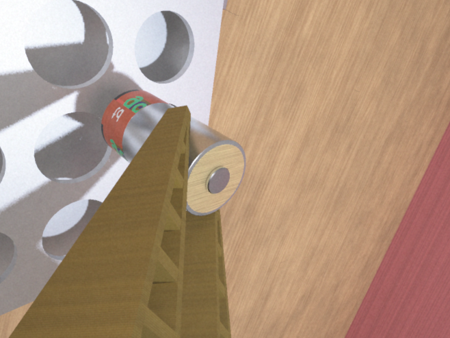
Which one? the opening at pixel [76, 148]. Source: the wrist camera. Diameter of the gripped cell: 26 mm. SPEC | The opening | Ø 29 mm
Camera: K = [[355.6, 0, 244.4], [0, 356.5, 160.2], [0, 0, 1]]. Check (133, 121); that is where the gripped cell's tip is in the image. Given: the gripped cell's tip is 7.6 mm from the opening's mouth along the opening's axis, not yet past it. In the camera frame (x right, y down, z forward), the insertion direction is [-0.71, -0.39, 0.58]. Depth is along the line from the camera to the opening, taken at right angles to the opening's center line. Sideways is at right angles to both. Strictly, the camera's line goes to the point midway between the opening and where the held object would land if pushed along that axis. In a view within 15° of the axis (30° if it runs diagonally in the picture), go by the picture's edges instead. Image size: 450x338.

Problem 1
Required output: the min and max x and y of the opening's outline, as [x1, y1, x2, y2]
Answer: [34, 111, 112, 183]
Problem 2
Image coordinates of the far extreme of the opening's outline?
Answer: (103, 165)
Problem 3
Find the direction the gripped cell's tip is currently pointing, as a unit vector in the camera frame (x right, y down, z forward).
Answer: [-0.70, -0.42, 0.58]
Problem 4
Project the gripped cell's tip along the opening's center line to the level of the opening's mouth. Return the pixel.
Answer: (123, 115)
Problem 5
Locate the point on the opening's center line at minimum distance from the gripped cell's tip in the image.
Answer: (85, 156)
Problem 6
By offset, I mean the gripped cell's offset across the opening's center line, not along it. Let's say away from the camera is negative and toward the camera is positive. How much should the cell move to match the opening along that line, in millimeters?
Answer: +6.6 mm
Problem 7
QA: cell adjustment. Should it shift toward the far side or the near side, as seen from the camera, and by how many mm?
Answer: Near side, 6.6 mm
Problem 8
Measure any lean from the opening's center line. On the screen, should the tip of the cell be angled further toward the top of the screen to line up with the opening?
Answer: No
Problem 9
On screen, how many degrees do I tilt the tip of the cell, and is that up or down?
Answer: 2°, down
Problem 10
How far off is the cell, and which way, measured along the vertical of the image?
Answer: 20.8 mm toward the top
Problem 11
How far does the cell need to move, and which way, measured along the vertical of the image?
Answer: 20.8 mm toward the bottom
